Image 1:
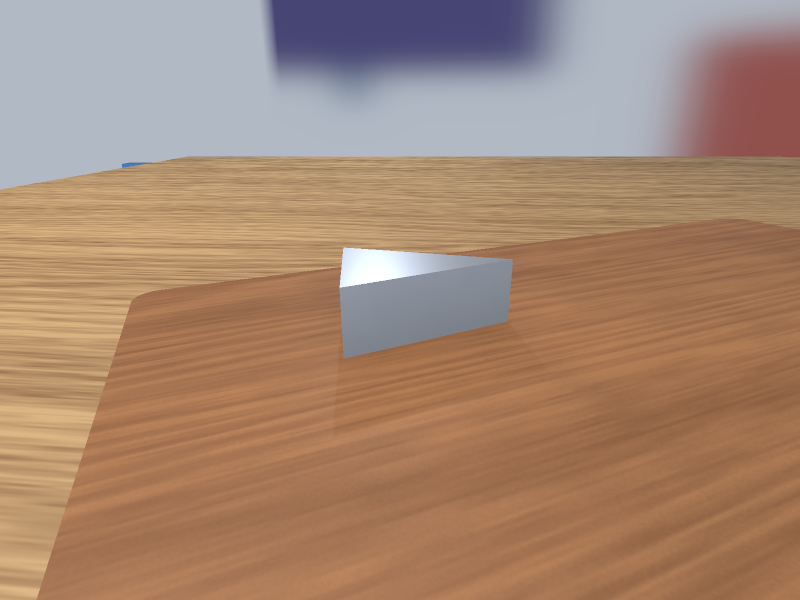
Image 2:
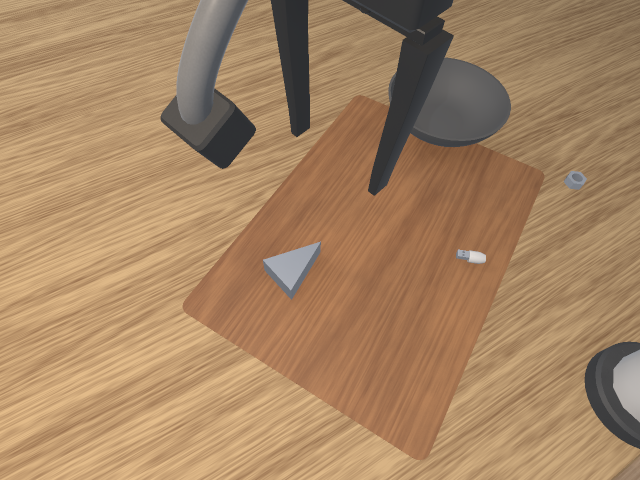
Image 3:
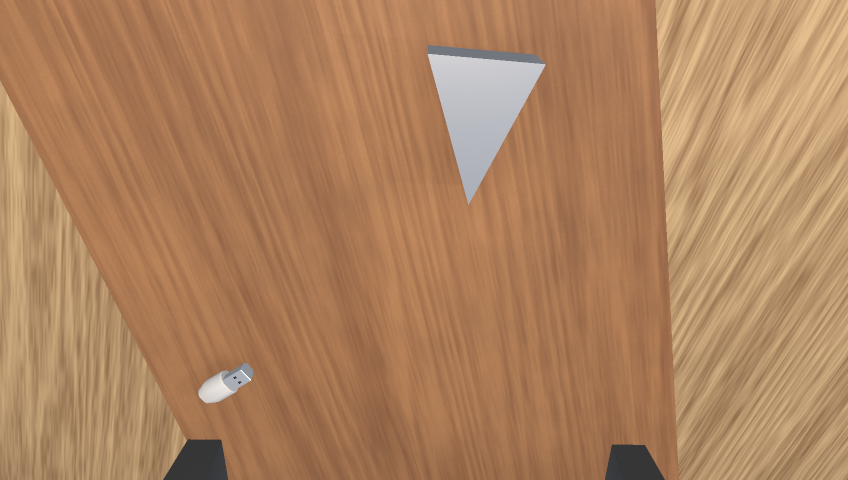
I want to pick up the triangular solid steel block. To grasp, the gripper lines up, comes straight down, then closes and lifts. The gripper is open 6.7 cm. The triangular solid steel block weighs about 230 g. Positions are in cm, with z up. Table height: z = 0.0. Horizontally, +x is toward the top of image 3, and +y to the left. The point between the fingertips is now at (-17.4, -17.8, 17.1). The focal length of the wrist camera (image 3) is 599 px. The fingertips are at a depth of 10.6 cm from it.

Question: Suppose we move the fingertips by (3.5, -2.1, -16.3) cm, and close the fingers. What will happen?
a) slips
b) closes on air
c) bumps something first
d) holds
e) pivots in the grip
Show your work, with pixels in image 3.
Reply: Open fingertips: (388, 84) and (556, 87)
Their height above the table: 0.8 cm
Way in: clear.
The fingers overlap it by 1.5 cm from their tips.
Width at the pads: 3.8 cm
Once gripped, the pads press on it about 20° from head-on.
Weight: about 230 g
Center of mass: (477, 104), 0.7 cm horizontally from the middle of where it's gripped
The pads can hold that.
Answer: d

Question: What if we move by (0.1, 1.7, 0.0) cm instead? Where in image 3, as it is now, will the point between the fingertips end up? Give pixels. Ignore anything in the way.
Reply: (319, 464)

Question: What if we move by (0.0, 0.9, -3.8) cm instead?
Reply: (381, 342)

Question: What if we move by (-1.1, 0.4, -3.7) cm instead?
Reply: (400, 382)
